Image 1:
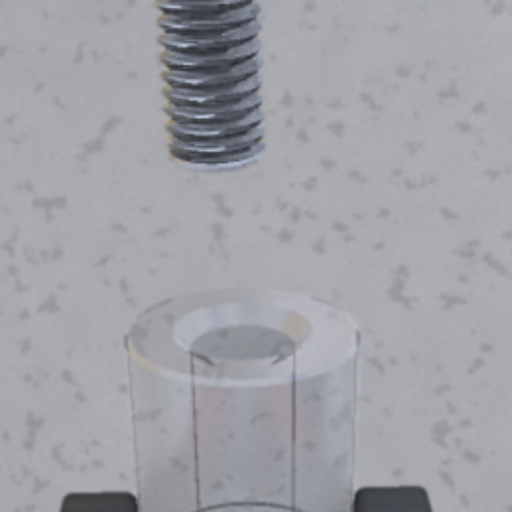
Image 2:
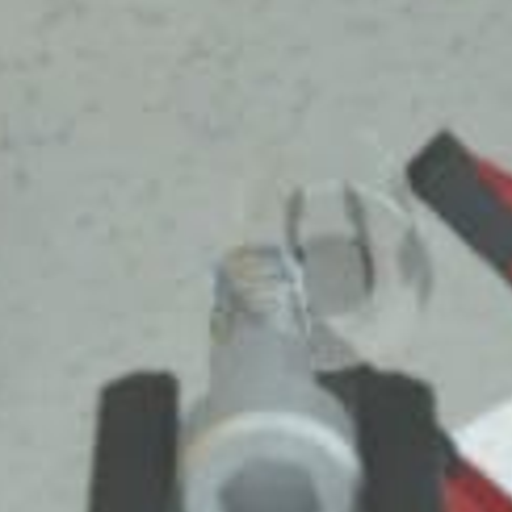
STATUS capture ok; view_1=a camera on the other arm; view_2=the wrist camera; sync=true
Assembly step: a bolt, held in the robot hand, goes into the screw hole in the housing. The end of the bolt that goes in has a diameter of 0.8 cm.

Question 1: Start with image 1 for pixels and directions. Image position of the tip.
(216, 155)

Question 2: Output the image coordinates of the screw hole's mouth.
(242, 330)

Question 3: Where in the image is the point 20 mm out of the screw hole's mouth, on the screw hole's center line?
(237, 62)

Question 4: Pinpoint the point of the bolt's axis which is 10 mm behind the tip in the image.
(208, 22)

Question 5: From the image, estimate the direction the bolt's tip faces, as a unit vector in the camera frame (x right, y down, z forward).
[0.02, 0.82, 0.58]

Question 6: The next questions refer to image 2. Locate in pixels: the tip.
(256, 282)

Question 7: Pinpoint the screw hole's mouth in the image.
(332, 280)

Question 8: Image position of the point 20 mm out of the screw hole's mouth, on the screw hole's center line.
(342, 368)

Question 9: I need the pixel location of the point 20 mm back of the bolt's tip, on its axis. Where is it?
(263, 394)

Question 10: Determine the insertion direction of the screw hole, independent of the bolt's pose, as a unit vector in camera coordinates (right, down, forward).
[0.00, -0.41, 0.91]

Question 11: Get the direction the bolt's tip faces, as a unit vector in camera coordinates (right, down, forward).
[-0.03, -0.47, 0.88]

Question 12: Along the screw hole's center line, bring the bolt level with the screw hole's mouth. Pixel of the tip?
(257, 238)

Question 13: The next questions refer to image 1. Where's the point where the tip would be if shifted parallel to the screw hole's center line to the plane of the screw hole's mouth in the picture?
(220, 292)

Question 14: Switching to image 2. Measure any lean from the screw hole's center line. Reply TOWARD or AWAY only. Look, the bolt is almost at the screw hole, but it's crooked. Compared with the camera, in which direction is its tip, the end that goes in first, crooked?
TOWARD

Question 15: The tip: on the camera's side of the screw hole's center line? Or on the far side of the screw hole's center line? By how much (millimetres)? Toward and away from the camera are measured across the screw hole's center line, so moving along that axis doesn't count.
4.5 mm to the camera's side

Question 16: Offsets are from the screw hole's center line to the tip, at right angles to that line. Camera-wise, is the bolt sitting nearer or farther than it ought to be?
nearer

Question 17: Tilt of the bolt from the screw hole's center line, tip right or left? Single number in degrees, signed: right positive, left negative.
-1

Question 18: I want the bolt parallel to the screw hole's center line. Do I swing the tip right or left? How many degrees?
1° right

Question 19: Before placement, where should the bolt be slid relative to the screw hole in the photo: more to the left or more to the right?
It should be slid more to the right.

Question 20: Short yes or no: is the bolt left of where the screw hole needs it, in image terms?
Yes

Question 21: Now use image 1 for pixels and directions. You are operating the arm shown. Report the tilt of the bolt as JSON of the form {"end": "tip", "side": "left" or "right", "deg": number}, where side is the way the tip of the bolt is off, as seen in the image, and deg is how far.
{"end": "tip", "side": "right", "deg": 2}
